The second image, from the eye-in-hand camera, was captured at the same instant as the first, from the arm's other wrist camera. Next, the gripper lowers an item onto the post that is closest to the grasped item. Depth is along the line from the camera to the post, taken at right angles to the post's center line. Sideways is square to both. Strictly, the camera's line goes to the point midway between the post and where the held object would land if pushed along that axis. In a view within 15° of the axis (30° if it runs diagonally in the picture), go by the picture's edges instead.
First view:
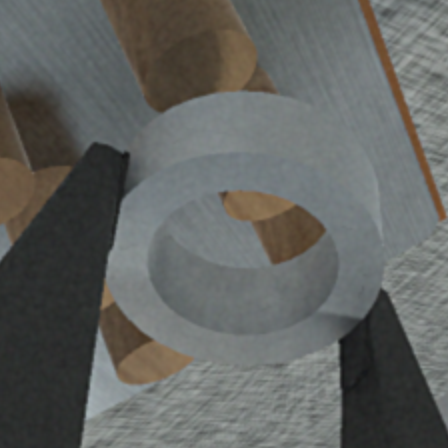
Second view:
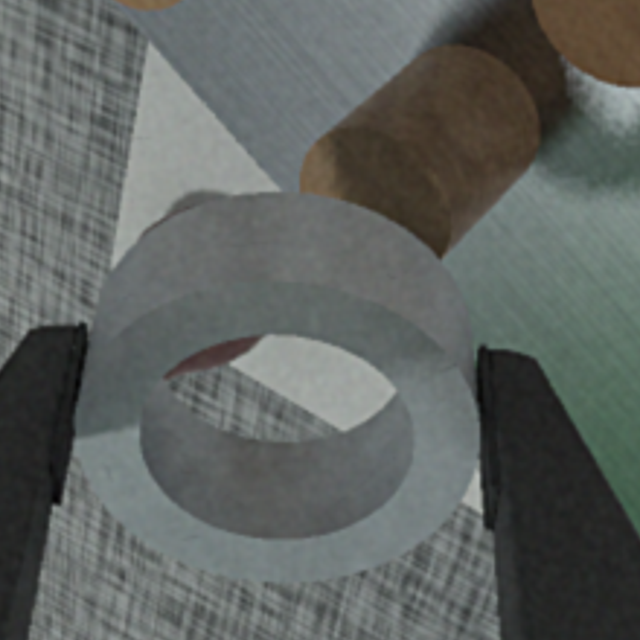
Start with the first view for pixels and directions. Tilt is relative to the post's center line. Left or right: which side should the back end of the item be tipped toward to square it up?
Right
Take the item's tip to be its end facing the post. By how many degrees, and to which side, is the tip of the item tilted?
17° to the right
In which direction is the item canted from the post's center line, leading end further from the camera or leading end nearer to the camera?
Further
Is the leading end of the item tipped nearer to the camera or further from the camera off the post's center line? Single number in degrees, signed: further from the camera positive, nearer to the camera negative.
24
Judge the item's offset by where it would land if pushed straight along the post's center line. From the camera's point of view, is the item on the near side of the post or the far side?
The near side.
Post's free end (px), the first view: (200, 74)
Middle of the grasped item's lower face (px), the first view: (245, 200)
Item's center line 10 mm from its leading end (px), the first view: (243, 247)
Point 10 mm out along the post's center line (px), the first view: (224, 121)
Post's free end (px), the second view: (373, 205)
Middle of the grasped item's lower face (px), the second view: (281, 346)
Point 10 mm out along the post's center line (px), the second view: (328, 248)
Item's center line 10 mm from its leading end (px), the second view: (278, 414)
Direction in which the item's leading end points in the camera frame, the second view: [0.05, -0.60, 0.80]
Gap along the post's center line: 26.4 mm
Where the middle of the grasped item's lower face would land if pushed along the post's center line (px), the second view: (408, 222)
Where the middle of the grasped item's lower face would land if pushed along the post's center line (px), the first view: (180, 67)
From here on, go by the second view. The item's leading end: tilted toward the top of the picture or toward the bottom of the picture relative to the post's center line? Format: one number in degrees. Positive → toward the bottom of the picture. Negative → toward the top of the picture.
-25
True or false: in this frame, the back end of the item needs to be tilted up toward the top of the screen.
True
